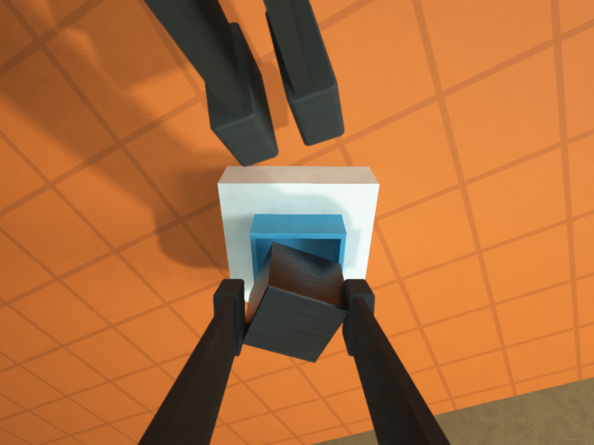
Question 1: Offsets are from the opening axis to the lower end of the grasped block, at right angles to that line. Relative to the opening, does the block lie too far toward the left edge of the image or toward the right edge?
It lies too far toward the left edge.
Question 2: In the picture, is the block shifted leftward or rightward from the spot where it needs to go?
It's shifted leftward.
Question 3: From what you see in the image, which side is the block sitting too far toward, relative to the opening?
The left
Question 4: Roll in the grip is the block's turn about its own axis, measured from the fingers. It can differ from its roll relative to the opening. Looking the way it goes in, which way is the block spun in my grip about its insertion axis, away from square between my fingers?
Clockwise
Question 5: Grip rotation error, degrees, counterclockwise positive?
-22°
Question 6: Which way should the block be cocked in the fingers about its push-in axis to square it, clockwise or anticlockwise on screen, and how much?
anticlockwise, 22°
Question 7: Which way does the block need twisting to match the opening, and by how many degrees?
Counterclockwise, 22°
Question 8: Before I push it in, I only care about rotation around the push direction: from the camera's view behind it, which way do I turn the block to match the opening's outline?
Counterclockwise
